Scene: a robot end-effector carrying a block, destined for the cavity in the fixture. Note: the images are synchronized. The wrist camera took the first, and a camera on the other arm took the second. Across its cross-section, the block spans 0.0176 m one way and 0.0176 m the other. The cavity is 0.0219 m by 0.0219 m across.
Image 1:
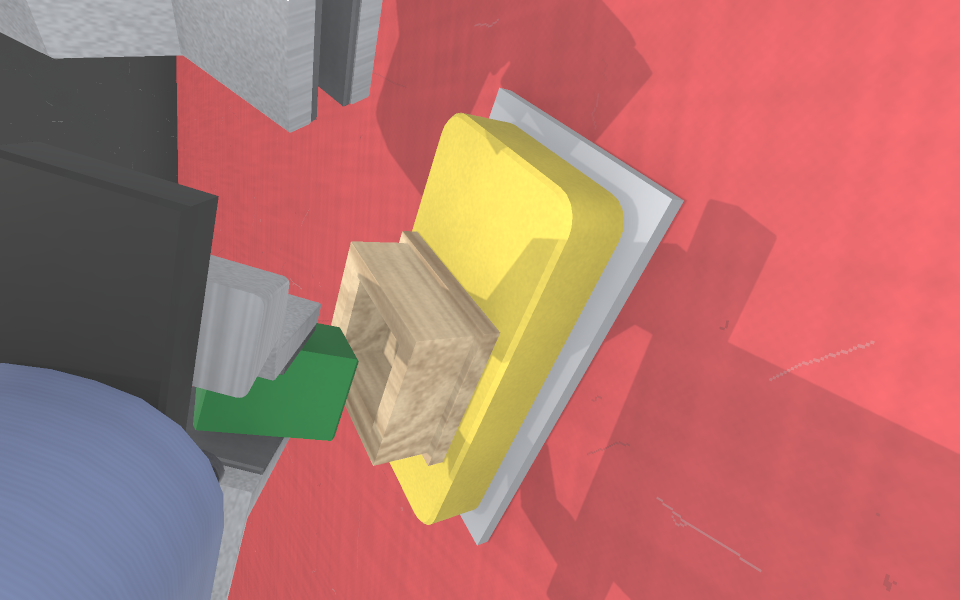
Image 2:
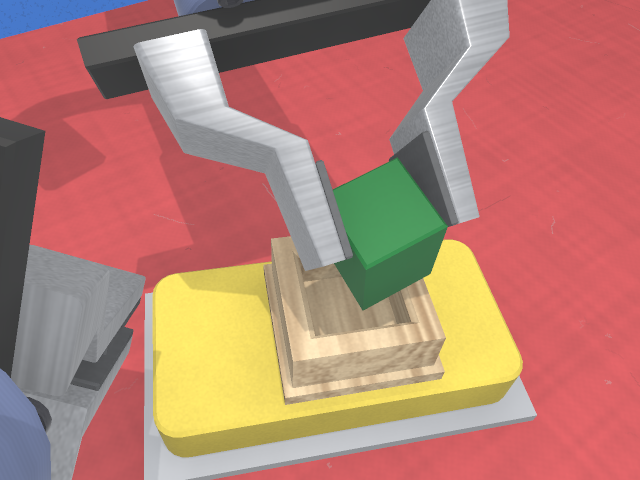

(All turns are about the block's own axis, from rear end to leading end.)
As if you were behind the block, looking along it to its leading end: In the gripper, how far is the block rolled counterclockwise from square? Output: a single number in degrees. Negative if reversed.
8
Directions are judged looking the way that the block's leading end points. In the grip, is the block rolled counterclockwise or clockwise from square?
counterclockwise
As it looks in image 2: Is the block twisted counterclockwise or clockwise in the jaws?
counterclockwise
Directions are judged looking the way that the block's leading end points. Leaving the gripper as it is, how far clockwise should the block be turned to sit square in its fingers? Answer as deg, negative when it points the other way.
8
